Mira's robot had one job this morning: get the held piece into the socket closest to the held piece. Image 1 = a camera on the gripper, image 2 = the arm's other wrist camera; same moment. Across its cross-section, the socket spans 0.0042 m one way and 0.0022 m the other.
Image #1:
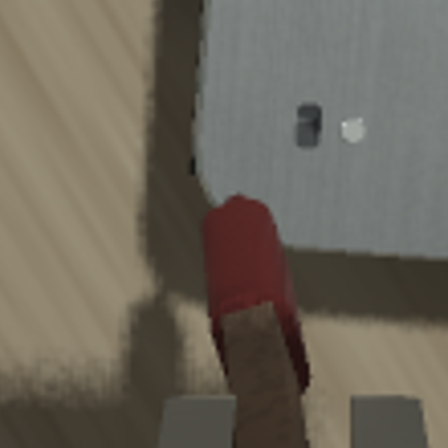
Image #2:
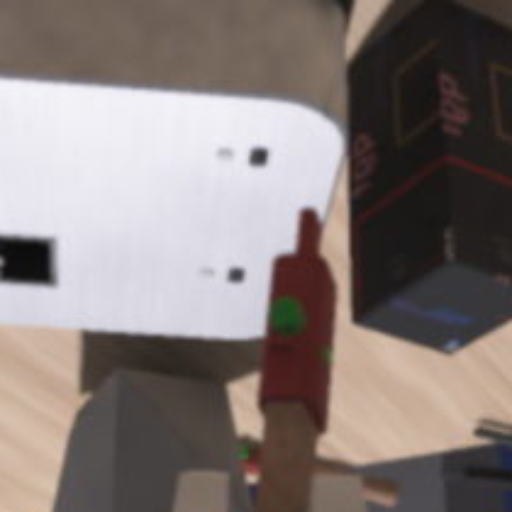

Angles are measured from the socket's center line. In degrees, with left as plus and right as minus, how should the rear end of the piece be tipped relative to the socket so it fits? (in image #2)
-4.7°

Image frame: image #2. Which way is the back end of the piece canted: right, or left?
It's canted left.

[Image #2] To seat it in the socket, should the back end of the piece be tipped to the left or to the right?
right

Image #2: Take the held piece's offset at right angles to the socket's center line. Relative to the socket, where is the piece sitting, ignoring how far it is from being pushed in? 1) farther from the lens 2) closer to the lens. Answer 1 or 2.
2

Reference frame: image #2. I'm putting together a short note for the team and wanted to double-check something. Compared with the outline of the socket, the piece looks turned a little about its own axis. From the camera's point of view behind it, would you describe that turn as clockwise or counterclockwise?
Counterclockwise

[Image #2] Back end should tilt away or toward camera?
away

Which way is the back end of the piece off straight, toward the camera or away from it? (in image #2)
Toward the camera, by 2.4°.

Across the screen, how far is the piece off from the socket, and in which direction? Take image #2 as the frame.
6 mm to the right

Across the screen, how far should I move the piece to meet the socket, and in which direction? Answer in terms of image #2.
6 mm to the left

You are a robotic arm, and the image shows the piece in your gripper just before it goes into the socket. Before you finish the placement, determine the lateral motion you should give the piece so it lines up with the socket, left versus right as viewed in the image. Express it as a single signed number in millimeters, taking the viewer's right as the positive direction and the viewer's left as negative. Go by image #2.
-6 mm
